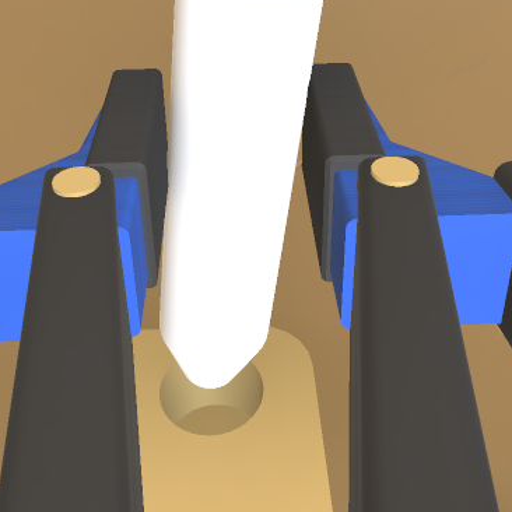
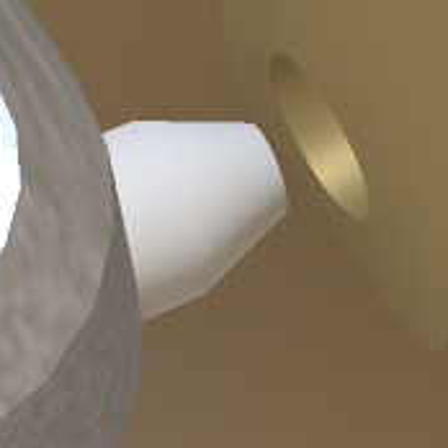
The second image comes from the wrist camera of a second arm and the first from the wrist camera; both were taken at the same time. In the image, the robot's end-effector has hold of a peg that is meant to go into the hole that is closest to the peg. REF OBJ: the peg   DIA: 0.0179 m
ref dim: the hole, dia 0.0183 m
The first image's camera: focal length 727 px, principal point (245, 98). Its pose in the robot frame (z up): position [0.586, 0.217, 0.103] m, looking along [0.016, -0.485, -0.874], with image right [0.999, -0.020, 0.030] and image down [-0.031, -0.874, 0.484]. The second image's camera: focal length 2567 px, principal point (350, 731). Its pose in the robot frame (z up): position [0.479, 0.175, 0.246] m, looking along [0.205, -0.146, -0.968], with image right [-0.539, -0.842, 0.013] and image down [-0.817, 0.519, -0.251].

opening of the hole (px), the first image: (211, 389)
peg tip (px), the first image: (209, 364)
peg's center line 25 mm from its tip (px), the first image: (221, 258)
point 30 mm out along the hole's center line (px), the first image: (203, 257)
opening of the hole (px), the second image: (319, 137)
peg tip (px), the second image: (267, 168)
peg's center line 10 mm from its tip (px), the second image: (174, 206)
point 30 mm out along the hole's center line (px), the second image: (57, 288)
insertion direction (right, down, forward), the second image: [0.84, -0.52, 0.15]
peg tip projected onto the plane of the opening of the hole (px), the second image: (319, 138)
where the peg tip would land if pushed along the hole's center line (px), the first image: (211, 389)
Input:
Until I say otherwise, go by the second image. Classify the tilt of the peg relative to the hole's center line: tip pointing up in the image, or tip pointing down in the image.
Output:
down
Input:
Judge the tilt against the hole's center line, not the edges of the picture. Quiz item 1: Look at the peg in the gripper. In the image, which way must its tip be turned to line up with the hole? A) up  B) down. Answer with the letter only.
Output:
A
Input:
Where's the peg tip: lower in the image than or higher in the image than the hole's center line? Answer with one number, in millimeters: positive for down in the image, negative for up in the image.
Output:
0
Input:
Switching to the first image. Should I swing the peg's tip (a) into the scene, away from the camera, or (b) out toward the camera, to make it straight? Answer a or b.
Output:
b
